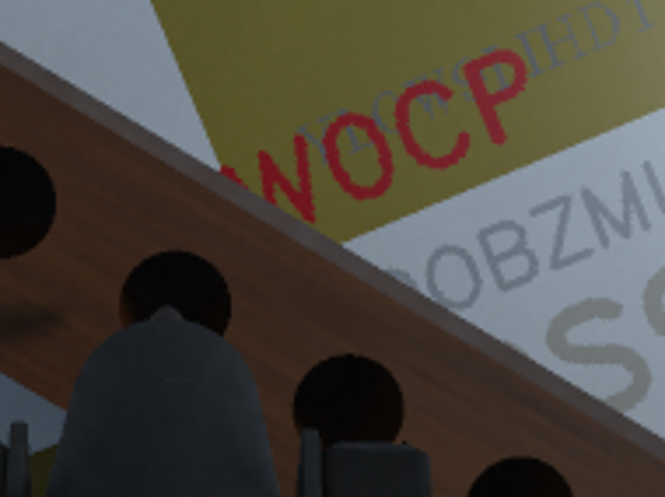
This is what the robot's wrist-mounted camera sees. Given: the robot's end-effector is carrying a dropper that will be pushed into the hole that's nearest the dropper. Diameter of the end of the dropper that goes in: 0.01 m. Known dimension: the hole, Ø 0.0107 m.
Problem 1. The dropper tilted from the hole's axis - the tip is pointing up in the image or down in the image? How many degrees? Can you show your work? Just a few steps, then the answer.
Tip at (167, 317)
50 mm back along its center line: (164, 429)
If it were straight, that would be at (172, 410)
The difference has a component of 19.2 px down in the image
At about 15.57 px/mm, that's 19.2 / 15.57 = 1.2 mm
Its rear end leans asin(1.2 / 50) = 1° that way, so its tip points up in the image
=> Up, 1°
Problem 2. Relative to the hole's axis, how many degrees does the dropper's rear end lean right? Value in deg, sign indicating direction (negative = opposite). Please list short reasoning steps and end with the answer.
Tip at (167, 317)
50 mm back along its center line: (164, 429)
If it were straight, that would be at (172, 410)
The difference has a component of 8.1 px left
At about 15.72 px/mm, that's 8.1 / 15.72 = 0.5 mm
Its rear end leans asin(0.5 / 50) = 1° that way, so its tip points right
=> -1
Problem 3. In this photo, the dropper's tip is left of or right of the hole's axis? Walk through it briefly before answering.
Tip at (167, 317), hole at (175, 306)
Gap along the axis ≈ 15.7 mm
Pushed straight in, it lands at (166, 297)
Its miss has a component of 8.8 px left
Scale that way ≈ 10.58 px/mm
Offset = 8.8 / 10.58 = 0.8 mm
=> Left
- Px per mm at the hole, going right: 10.6
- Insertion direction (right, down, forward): [-0.03, -0.07, 1.00]
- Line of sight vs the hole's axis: 7°
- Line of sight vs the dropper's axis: 8°
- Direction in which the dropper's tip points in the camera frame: [-0.02, -0.10, 1.00]
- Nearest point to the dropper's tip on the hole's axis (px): (177, 327)
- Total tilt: 2°
